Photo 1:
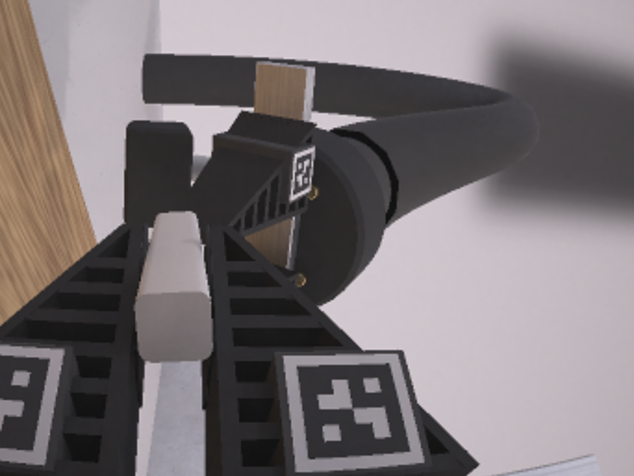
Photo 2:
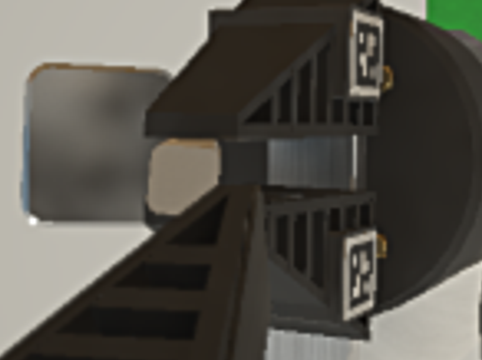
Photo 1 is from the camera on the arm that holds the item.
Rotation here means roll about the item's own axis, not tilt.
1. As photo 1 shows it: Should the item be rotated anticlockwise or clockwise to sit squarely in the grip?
clockwise
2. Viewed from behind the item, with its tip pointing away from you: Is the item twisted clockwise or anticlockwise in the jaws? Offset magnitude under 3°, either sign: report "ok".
anticlockwise
